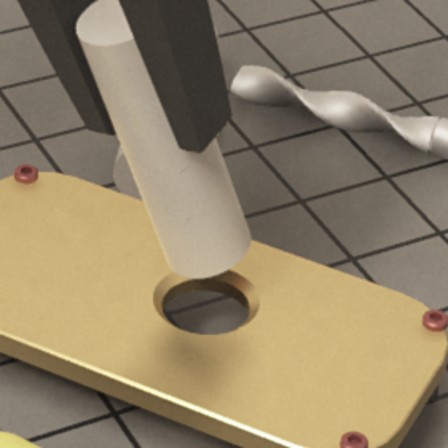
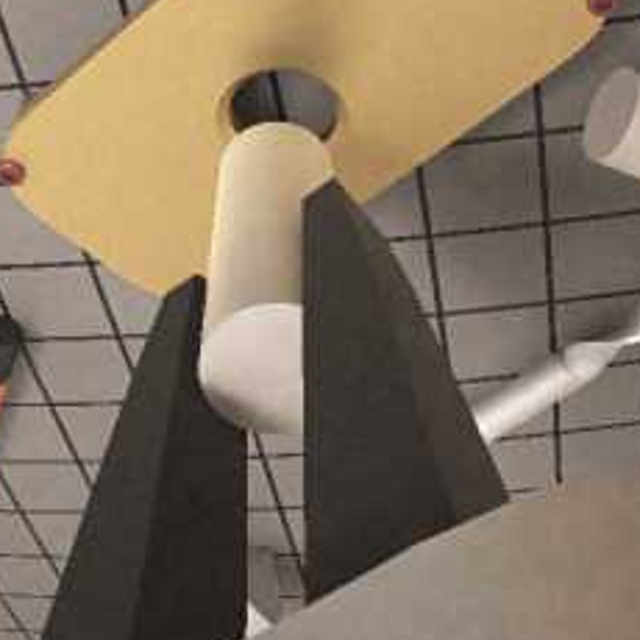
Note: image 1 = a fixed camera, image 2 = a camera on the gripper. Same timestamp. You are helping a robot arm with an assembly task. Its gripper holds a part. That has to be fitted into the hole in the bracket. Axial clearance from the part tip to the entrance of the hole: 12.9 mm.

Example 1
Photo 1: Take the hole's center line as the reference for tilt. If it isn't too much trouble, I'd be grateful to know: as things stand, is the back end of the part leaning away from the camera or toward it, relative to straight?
Toward

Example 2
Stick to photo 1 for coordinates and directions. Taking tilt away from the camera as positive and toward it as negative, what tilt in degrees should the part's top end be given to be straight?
+3°

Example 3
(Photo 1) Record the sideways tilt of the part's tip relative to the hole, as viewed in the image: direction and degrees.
Right, 19°
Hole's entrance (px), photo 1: [206, 299]
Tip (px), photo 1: [209, 247]
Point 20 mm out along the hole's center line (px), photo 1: [211, 218]
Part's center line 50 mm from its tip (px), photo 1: [131, 44]
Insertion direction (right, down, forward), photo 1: [-0.06, 0.85, 0.52]
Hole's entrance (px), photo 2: [282, 121]
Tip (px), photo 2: [276, 174]
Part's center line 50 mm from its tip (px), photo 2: [277, 341]
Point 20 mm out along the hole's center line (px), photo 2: [273, 207]
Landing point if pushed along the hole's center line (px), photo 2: [282, 120]
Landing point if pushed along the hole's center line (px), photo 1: [205, 299]

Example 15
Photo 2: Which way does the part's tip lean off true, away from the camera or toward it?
Away

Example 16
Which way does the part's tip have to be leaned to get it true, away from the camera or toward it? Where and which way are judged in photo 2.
Toward
